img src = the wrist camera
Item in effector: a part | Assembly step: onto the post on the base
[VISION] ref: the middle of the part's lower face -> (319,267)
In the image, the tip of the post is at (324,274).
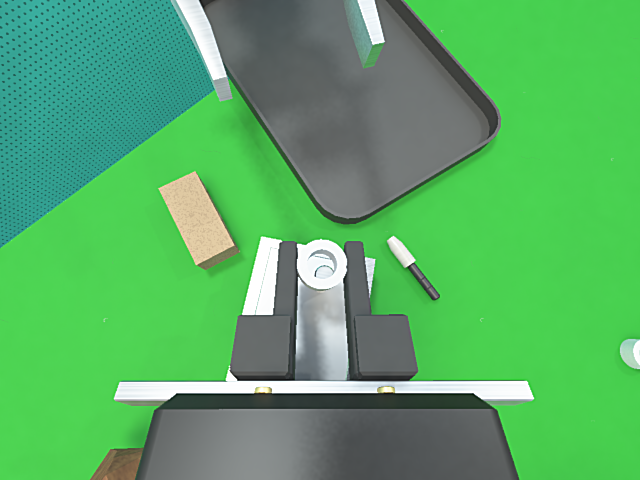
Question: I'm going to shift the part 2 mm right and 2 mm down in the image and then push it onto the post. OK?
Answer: No. Tilt the part's top 2° left, pivoting on its bottom. Then make that move, and push it straight on.
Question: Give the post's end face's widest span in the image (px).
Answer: 18 px
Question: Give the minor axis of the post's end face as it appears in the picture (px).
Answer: 17 px
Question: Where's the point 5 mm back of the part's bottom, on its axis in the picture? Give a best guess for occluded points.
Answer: (321,265)
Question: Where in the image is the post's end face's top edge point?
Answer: (324,266)
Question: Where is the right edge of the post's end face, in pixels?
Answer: (333,275)
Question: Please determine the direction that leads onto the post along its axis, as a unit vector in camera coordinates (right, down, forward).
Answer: [-0.04, 0.25, 0.97]
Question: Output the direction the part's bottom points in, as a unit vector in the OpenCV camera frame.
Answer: [-0.08, 0.22, 0.97]
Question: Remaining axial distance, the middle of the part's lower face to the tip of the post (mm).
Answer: Hard to tell from nearly end-on: probably 0 to 13 mm. A side view would settle it.
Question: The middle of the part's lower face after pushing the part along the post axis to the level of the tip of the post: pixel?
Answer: (319,269)
